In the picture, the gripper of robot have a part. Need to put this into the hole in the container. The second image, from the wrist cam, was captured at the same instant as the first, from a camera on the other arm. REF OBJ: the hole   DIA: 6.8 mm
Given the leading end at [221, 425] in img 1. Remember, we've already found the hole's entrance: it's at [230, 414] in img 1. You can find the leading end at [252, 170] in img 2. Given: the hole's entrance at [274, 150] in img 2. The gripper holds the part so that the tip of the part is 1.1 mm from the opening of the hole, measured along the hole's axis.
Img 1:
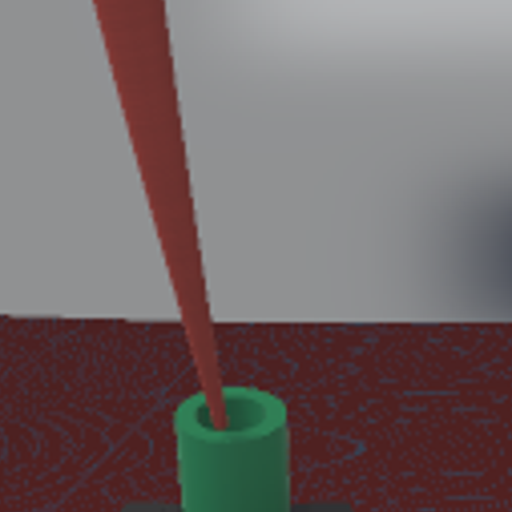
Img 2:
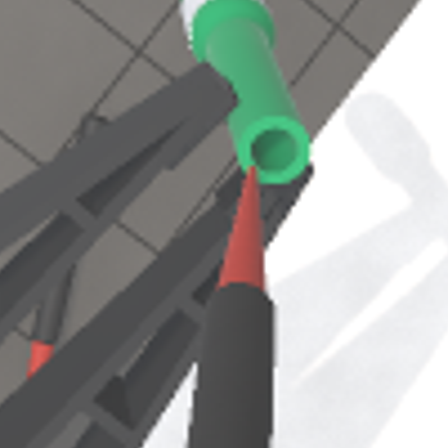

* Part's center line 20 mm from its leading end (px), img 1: [178, 235]
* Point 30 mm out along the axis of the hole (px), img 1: [215, 114]
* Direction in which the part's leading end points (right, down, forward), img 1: [0.14, 0.94, 0.31]
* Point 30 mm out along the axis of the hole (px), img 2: [306, 236]
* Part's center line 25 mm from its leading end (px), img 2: [246, 236]
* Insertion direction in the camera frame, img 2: [-0.18, -0.22, 0.96]
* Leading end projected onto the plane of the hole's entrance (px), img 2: [251, 167]
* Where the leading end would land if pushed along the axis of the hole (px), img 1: [221, 435]
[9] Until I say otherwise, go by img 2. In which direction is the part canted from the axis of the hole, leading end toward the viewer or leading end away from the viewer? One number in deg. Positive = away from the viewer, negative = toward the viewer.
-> 5
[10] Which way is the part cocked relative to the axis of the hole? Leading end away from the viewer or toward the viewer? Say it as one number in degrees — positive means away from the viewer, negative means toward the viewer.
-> 5
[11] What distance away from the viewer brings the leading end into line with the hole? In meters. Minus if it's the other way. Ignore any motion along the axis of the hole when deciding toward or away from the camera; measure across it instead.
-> -0.0013
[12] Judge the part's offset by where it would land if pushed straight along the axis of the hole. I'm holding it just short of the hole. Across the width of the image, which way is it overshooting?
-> To the left.
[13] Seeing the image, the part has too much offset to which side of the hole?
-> The left
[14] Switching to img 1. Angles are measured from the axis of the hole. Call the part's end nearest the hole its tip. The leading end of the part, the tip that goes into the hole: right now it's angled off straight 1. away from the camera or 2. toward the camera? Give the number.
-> 1
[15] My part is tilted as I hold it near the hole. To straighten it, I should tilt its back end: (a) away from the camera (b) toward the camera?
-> a
